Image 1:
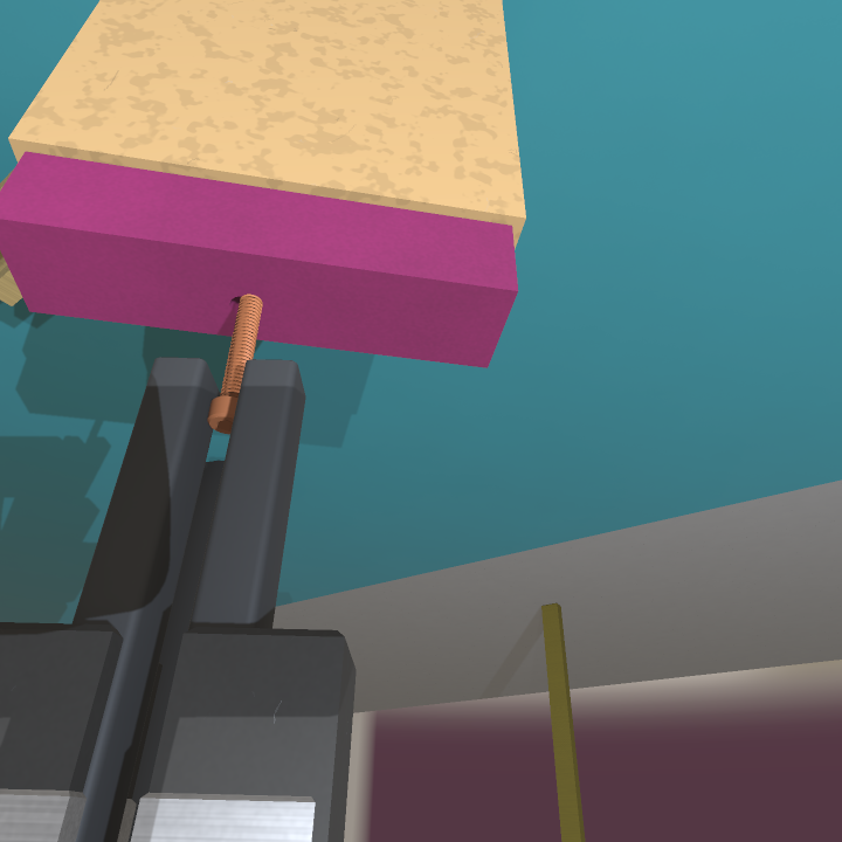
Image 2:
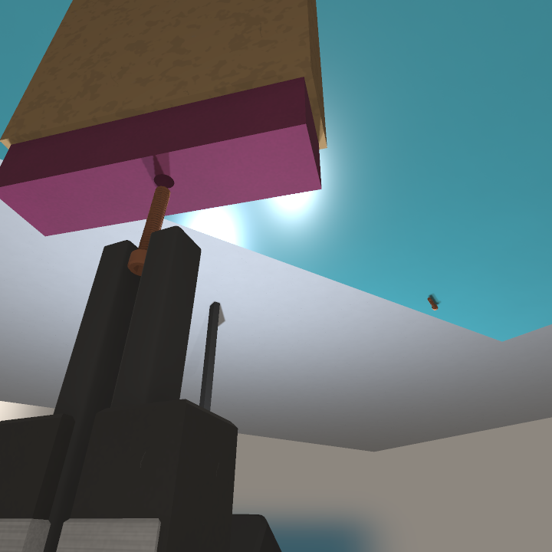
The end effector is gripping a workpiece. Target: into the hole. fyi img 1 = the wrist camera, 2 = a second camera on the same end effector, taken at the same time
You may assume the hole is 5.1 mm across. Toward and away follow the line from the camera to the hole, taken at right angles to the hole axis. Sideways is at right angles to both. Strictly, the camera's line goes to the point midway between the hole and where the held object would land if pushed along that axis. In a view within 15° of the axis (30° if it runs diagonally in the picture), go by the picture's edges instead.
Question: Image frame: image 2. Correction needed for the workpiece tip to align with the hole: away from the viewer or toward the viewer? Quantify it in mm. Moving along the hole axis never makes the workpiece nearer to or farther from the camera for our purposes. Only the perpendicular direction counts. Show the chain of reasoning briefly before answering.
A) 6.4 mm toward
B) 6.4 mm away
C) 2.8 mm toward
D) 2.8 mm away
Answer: Image 2: tip at (163, 191), hole at (164, 181)
Image 1: tip at (251, 301), hole at (244, 306)
Let g be the gap along the axis, d the offset away from image 2's camera, and s the offset to the right in image 2
s ≈ 0.2 mm
In image 2 it looks 2.5 mm out along the axis: 0.74 g + 0.67 d = 2.5
In image 1 it looks -1.2 mm out along the axis: 0.74 g - 0.62 d - 0.26 s = -1.2
Solving: g = 0.8 mm, d = 2.8 mm
So: C
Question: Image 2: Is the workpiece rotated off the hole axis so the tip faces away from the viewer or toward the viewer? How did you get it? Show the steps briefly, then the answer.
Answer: If it were straight, the workpiece would be seen about 49° from end-on
It's seen about 47° from end-on
Its rear end leans 49 - 47 = 2° toward the viewer, so its tip points away from the viewer
So: Away
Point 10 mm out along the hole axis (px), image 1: (234, 349)
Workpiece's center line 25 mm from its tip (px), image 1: (227, 425)
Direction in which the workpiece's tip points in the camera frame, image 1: [0.01, -0.86, 0.51]
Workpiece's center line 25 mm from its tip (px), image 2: (141, 269)
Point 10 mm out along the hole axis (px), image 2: (157, 211)
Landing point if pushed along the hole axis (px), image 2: (163, 188)
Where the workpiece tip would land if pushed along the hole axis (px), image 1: (252, 298)
